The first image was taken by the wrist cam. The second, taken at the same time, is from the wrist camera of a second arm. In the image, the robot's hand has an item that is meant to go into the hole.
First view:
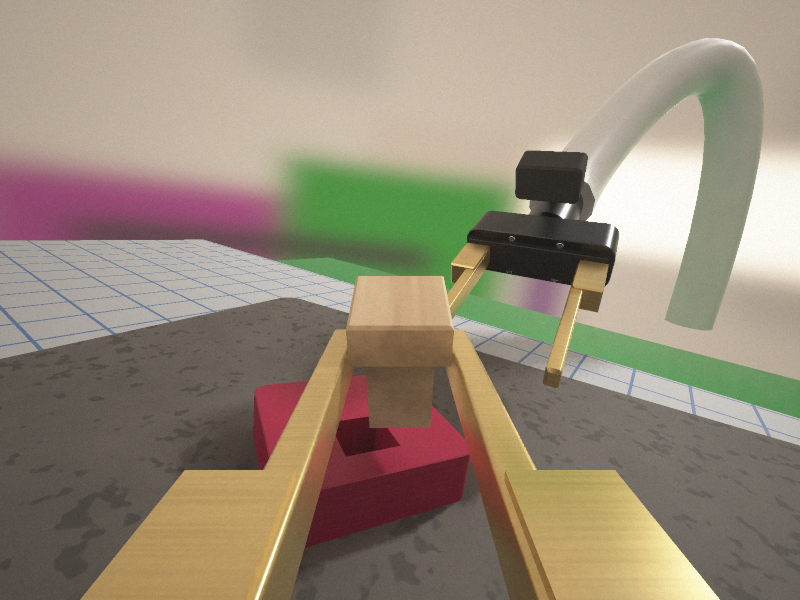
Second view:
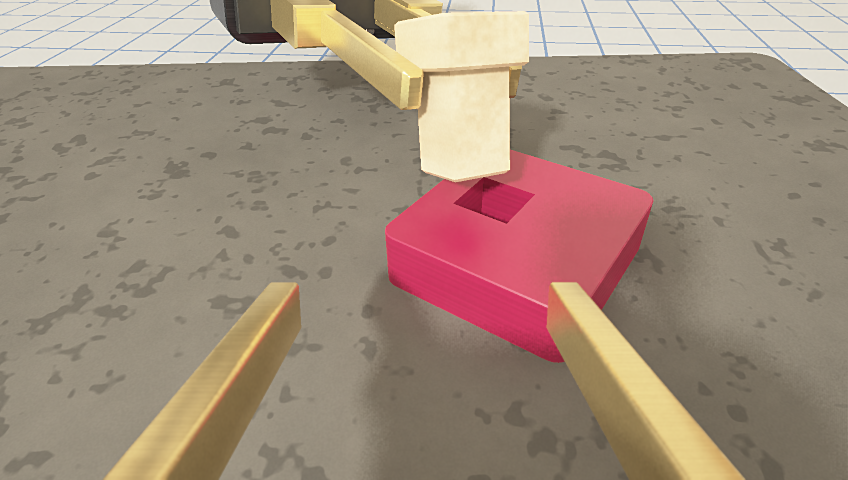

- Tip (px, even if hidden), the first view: (400, 406)
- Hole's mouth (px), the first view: (363, 433)
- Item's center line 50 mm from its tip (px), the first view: (400, 302)
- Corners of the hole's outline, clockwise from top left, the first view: (328, 422), (378, 414), (400, 445), (346, 456)
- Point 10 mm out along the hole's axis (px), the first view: (366, 412)
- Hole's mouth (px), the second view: (494, 198)
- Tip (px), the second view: (464, 173)
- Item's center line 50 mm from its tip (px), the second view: (459, 21)
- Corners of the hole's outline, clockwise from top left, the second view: (452, 203), (483, 176), (535, 194), (506, 223)
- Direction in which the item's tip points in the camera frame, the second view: [0.06, 0.94, 0.32]
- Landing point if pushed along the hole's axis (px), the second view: (463, 207)
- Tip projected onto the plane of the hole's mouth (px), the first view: (395, 438)
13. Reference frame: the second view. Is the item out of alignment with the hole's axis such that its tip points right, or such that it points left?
Right
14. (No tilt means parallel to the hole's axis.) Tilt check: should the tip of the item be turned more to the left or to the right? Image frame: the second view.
left
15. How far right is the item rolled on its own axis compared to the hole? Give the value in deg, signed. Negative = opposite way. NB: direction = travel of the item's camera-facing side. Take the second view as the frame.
-25
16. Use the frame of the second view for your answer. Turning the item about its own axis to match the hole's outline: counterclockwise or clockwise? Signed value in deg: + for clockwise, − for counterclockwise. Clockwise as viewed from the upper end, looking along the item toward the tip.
-25
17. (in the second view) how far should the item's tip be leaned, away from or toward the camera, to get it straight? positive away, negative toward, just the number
+19°
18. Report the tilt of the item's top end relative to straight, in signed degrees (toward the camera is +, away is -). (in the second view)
-19°
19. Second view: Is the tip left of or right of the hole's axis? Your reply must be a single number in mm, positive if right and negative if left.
-11.4
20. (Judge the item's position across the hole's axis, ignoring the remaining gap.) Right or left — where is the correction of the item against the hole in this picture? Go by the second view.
Right
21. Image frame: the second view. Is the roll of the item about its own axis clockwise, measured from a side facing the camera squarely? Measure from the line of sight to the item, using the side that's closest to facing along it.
No
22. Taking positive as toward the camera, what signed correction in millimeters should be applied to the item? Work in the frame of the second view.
-6.7 mm
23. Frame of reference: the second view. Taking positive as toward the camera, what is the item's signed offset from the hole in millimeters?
+6.7 mm
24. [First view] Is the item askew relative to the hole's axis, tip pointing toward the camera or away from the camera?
Away
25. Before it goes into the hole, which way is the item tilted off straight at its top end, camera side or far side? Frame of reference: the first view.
Camera side
